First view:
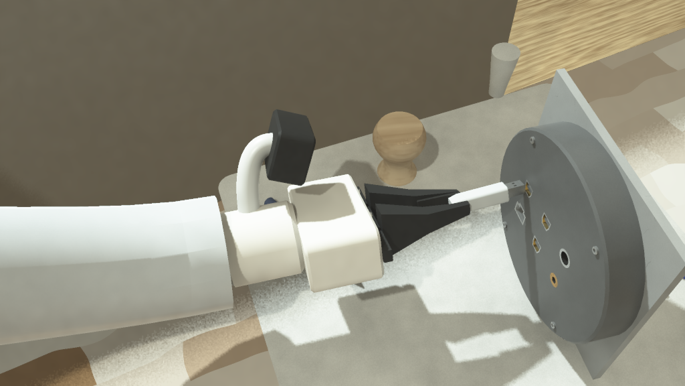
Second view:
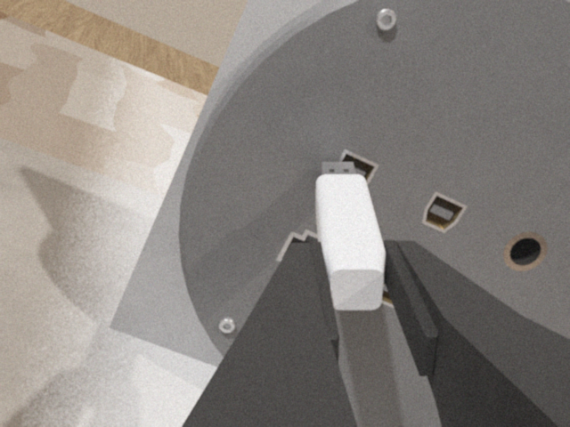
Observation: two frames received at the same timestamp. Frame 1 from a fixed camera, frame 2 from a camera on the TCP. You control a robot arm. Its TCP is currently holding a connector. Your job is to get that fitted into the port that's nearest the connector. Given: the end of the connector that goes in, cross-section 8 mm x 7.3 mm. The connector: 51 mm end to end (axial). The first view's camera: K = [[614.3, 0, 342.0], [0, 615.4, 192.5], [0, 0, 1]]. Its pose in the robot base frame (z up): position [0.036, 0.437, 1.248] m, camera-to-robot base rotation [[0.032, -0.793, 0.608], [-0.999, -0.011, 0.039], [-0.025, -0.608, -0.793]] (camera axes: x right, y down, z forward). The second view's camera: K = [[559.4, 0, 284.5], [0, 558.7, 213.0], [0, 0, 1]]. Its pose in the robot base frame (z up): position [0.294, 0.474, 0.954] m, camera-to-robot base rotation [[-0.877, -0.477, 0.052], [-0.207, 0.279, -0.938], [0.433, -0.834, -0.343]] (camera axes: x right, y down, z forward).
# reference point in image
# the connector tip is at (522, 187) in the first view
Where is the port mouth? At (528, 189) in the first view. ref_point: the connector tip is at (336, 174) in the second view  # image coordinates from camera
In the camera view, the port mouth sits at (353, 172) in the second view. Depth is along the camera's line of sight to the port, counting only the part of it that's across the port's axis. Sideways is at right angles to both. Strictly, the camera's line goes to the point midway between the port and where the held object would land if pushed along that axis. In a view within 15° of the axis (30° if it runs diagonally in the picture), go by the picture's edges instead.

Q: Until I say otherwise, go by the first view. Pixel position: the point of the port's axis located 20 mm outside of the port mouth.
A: (500, 195)
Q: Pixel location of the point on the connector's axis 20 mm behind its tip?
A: (494, 194)
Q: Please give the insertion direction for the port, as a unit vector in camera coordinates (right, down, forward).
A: [0.97, -0.19, 0.12]
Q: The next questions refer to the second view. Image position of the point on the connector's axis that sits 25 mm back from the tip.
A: (344, 221)
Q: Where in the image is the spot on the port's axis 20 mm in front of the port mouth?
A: (365, 201)
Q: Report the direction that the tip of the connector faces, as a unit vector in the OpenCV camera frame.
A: [0.01, -0.47, 0.88]
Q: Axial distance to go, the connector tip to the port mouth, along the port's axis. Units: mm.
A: 1.8 mm
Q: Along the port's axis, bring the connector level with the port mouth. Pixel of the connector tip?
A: (336, 172)
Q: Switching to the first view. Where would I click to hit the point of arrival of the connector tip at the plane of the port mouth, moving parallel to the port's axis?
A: (525, 186)
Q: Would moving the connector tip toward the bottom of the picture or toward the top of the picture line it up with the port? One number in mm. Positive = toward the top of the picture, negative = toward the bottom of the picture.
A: -2.4
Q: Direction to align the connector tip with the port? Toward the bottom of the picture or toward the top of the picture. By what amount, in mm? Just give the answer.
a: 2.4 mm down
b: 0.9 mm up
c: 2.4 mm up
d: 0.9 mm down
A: a
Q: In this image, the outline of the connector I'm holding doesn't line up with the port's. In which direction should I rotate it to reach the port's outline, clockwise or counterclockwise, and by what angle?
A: Clockwise, 26°.
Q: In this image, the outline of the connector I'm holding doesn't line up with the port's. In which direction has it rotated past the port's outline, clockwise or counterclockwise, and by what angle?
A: Counterclockwise, 26°.
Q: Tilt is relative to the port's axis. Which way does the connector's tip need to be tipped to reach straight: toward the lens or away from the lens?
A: Away from the lens, by 4°.
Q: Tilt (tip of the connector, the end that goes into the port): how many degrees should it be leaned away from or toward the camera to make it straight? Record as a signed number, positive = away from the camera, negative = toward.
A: 4°
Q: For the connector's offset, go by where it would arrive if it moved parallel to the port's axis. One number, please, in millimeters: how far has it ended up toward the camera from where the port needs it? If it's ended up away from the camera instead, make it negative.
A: -3.9 mm
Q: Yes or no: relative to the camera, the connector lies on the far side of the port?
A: Yes
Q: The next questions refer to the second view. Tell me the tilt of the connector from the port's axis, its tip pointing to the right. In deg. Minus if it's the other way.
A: 4
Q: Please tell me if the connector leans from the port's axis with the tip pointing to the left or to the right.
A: Right
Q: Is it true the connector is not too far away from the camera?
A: Yes
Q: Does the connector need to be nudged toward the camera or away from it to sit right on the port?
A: Away from it
